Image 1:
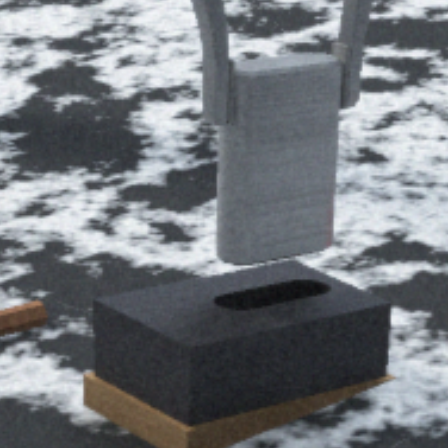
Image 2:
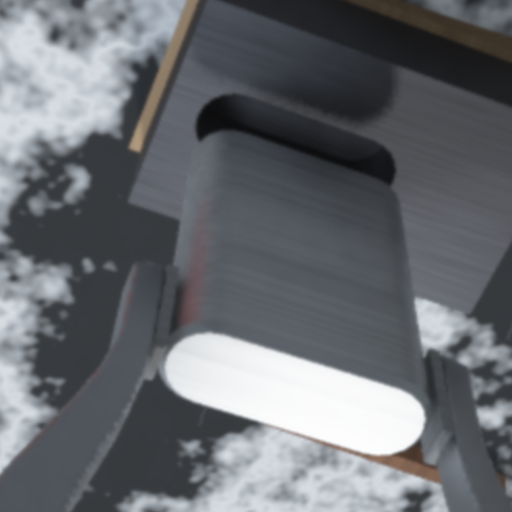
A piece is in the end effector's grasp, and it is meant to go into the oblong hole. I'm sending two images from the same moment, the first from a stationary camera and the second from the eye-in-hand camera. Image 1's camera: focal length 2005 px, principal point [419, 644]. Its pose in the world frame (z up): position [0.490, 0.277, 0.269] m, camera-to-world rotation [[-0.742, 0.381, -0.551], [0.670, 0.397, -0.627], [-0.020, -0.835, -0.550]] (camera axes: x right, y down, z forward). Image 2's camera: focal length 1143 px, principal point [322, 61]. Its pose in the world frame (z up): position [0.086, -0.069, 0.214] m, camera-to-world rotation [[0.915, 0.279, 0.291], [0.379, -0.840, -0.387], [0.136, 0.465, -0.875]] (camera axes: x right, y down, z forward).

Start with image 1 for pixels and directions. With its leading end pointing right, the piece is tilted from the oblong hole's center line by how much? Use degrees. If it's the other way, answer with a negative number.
0.0

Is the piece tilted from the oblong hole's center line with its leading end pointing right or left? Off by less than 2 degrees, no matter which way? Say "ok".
ok

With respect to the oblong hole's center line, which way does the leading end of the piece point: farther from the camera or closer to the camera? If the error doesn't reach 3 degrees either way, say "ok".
ok

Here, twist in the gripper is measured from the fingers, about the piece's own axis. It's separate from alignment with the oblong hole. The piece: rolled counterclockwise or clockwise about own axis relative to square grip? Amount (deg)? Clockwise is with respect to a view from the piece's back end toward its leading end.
0.0 degrees
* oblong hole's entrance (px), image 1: [273, 294]
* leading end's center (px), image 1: [274, 252]
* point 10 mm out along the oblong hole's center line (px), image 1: [274, 262]
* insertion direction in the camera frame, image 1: [-0.07, 0.88, 0.48]
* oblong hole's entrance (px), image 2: [296, 149]
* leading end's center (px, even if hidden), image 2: [296, 185]
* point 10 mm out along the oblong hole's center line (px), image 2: [296, 176]
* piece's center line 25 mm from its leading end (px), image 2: [296, 264]
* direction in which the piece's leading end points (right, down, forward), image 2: [-0.02, -0.43, 0.90]
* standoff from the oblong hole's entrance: 13.0 mm
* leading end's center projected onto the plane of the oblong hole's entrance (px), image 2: [296, 149]
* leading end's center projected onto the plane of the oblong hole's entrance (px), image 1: [273, 294]

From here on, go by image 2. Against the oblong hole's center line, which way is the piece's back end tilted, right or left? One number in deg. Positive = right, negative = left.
0.0
